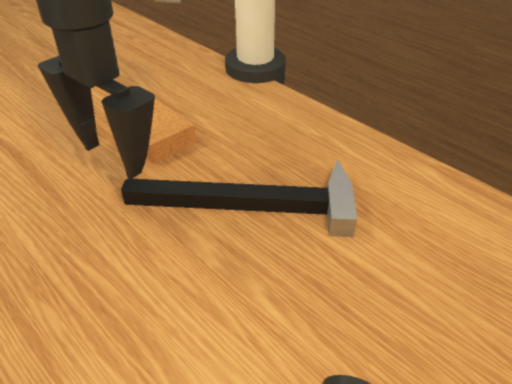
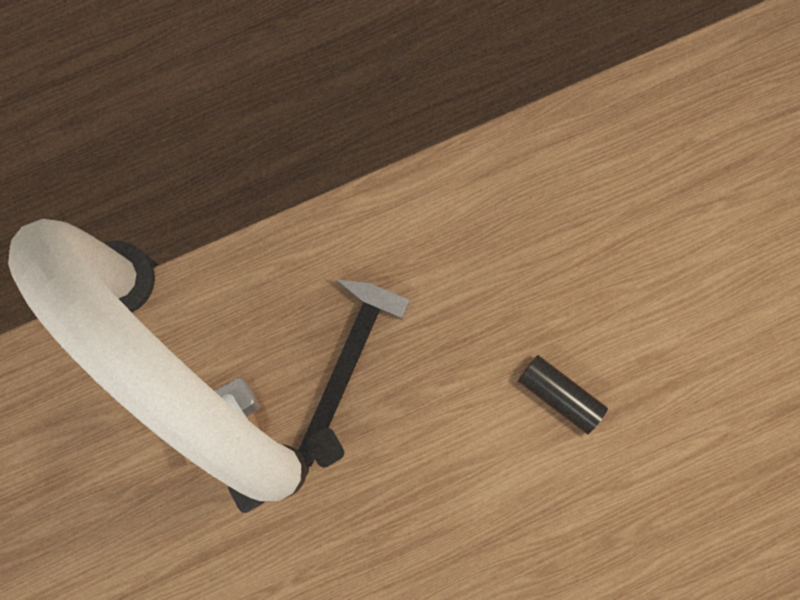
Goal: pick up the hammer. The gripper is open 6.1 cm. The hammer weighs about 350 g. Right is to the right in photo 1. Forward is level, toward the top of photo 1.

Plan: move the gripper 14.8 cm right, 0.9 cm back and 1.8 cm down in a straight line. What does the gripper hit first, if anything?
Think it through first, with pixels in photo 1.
Path of the gripper's tip: [112, 160] to [265, 182]
Height above the table: 4.6 cm to 2.8 cm
Nothing is in the way.
Answer: Nothing
